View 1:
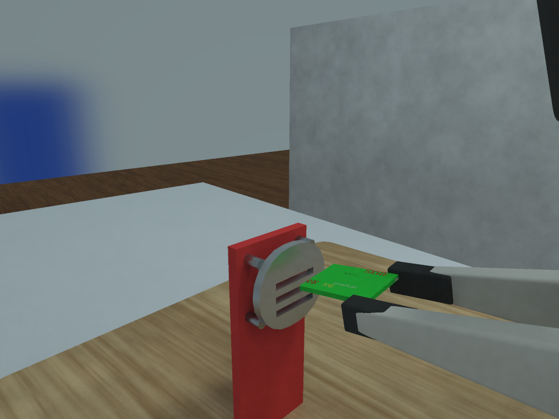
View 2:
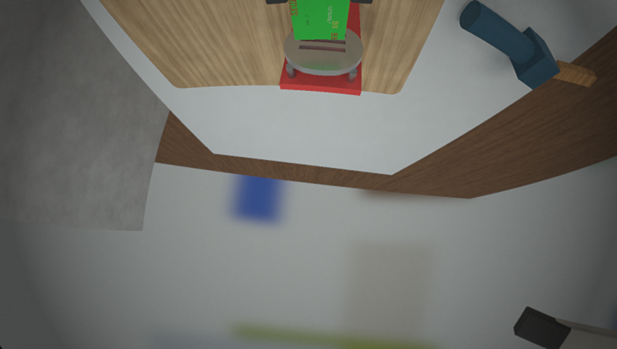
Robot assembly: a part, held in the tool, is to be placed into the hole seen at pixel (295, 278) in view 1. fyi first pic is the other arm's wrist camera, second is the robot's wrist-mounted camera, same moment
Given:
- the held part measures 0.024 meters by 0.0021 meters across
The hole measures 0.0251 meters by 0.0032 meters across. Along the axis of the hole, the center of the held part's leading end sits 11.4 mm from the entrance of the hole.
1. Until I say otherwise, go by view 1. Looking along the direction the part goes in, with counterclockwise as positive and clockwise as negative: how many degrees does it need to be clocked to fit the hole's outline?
-5°

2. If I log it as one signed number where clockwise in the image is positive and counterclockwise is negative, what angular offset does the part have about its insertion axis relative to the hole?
-5°

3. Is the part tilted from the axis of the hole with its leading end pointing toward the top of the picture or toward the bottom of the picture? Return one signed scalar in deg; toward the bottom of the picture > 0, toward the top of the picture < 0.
7

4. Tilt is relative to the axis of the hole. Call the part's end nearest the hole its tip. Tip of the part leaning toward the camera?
No
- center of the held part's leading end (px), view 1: [317, 276]
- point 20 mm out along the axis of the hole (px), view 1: [331, 292]
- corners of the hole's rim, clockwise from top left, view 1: [276, 284], [313, 266], [313, 273], [276, 290]
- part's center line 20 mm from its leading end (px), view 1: [356, 284]
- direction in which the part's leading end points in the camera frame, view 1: [-0.72, -0.05, 0.70]
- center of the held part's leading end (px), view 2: [319, 38]
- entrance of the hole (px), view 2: [322, 48]
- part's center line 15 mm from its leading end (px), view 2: [319, 17]
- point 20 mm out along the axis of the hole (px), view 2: [323, 19]
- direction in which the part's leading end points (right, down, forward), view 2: [0.03, 0.11, 0.99]
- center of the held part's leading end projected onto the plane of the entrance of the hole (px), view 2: [319, 53]
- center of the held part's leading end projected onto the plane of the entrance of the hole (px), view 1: [297, 268]
